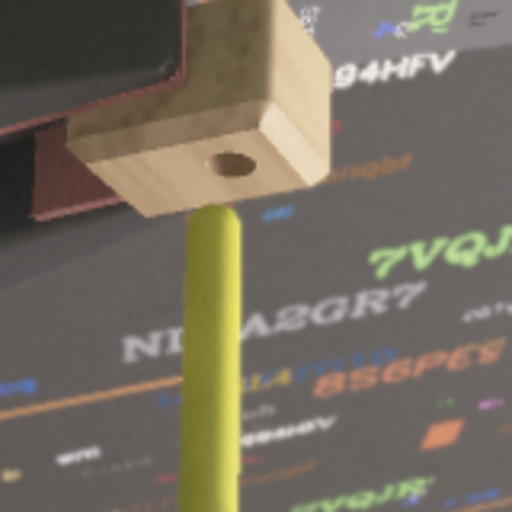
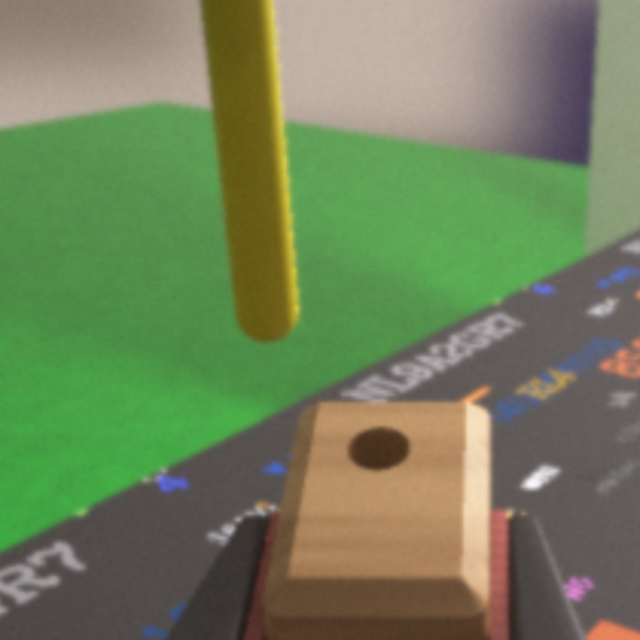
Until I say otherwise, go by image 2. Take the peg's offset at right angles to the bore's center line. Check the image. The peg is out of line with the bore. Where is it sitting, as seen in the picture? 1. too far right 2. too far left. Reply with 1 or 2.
2

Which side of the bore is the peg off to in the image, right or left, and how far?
Left, 9.7 mm

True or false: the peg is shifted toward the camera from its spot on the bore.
False

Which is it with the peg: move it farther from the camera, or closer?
Move it closer to the camera, 5.1 mm.
